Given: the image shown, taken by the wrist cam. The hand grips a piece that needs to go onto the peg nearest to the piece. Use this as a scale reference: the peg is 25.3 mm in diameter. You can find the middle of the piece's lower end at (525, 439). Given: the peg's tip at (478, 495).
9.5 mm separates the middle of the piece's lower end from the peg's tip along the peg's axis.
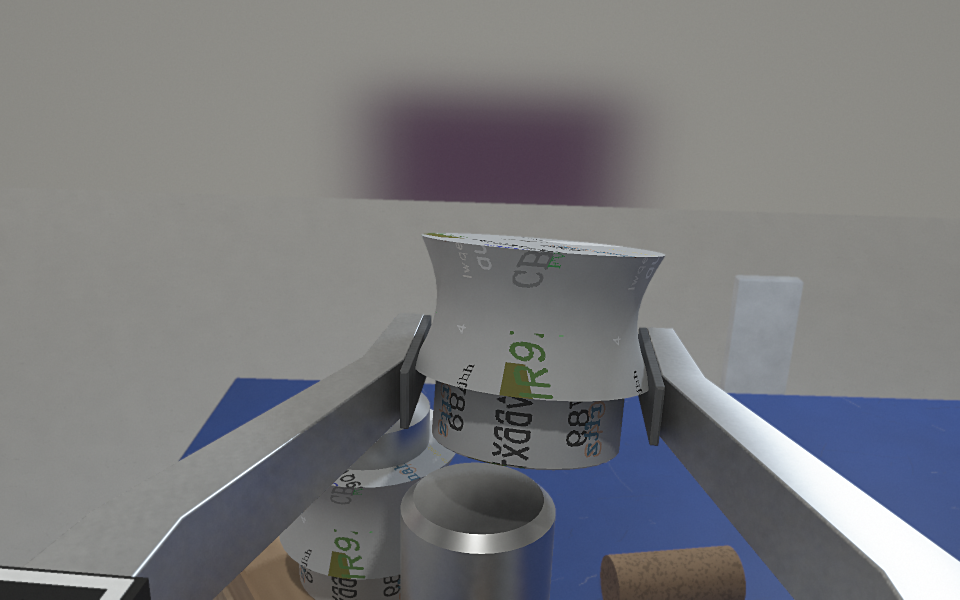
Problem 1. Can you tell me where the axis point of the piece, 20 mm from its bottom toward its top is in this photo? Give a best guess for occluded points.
(535, 316)
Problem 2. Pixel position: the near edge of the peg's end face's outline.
(475, 534)
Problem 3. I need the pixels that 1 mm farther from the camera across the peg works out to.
3.4
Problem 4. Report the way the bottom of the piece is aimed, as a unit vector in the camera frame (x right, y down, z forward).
[-0.08, 0.99, 0.13]
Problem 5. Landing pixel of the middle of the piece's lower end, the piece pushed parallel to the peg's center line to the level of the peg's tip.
(522, 490)
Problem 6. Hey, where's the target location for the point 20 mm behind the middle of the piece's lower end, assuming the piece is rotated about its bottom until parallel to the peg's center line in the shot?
(531, 322)
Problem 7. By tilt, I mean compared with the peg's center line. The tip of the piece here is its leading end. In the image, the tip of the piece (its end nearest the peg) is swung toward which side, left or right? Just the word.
left
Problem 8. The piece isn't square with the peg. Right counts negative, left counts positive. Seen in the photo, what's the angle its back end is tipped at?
-2°
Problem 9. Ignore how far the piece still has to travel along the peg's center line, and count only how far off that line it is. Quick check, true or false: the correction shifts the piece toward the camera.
True
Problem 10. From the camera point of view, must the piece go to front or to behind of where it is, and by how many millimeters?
To front, 2.2 mm
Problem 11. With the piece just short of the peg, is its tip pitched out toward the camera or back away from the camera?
Out toward the camera
